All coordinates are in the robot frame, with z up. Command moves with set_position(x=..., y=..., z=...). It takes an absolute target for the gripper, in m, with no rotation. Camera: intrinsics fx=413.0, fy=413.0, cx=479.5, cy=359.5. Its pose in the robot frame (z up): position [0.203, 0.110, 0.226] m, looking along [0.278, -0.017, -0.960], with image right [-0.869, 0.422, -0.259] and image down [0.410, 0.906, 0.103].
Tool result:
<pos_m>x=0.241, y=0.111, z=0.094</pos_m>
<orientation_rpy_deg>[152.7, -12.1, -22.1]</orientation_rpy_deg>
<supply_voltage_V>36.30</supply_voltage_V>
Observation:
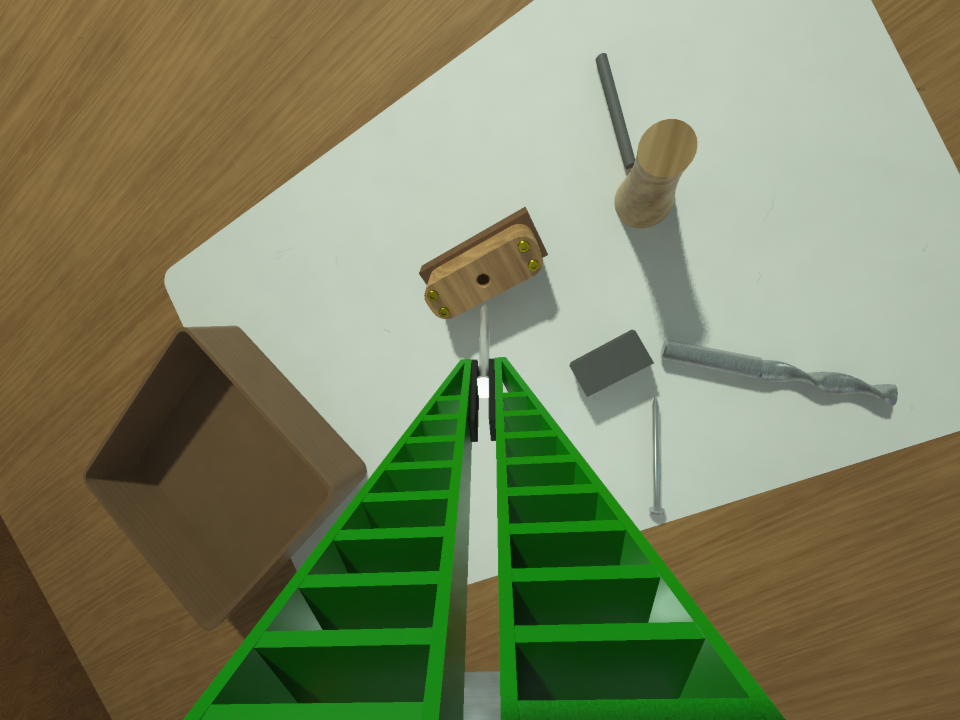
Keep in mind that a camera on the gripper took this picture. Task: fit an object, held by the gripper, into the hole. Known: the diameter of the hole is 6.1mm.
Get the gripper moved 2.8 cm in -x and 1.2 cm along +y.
set_position(x=0.213, y=0.123, z=0.094)

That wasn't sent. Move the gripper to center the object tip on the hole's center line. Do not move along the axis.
set_position(x=0.242, y=0.111, z=0.094)
